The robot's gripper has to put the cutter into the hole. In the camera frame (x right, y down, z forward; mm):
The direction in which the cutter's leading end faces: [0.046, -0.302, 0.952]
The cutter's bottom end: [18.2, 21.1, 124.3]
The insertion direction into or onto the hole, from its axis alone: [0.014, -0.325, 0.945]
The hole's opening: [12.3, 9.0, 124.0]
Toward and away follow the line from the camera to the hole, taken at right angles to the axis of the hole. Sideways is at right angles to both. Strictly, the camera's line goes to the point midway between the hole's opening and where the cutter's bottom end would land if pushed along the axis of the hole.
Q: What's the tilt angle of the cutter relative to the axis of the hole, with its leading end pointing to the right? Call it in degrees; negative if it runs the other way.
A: 1

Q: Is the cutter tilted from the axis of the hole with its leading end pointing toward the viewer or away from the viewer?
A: away

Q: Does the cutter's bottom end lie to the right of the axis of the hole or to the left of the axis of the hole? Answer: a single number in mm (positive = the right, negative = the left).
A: 3.0

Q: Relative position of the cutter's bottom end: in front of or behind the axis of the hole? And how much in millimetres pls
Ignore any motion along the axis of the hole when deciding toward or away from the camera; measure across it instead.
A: 12.6 mm behind
